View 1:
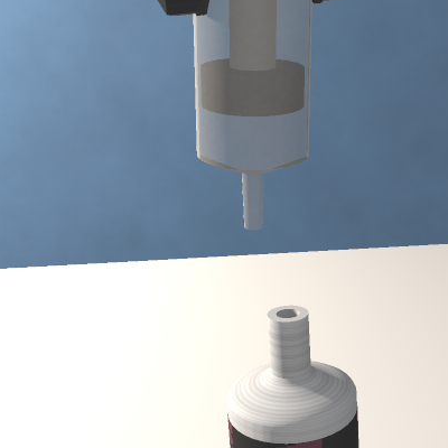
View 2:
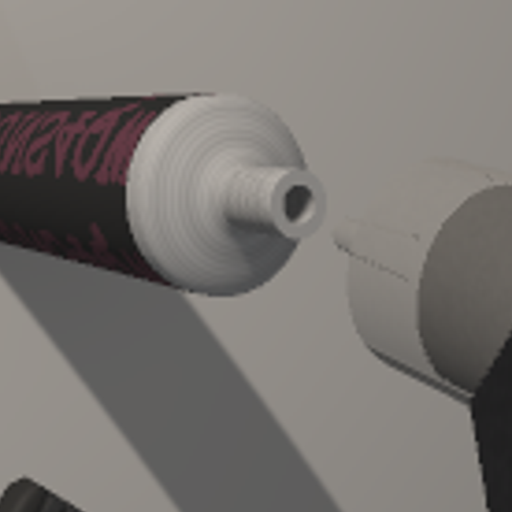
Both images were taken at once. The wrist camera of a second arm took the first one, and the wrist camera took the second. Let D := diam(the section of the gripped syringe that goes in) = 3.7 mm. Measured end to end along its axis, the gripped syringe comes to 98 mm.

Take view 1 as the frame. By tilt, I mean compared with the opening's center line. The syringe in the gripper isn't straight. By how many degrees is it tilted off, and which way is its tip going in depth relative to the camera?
5.6°, tip away from the camera

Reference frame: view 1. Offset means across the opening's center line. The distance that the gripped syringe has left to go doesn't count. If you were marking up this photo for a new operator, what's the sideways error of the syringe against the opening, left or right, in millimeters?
Left, 5.1 mm

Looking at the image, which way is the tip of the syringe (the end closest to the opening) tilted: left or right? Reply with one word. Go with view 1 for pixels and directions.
left

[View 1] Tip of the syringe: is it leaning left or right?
Left.

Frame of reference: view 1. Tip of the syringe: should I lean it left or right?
Right.

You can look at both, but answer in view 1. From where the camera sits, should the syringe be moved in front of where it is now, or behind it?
behind

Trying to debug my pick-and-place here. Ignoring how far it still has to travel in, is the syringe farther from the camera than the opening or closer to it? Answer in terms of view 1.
Closer

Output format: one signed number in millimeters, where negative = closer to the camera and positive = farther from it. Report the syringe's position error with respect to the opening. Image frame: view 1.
-4.3
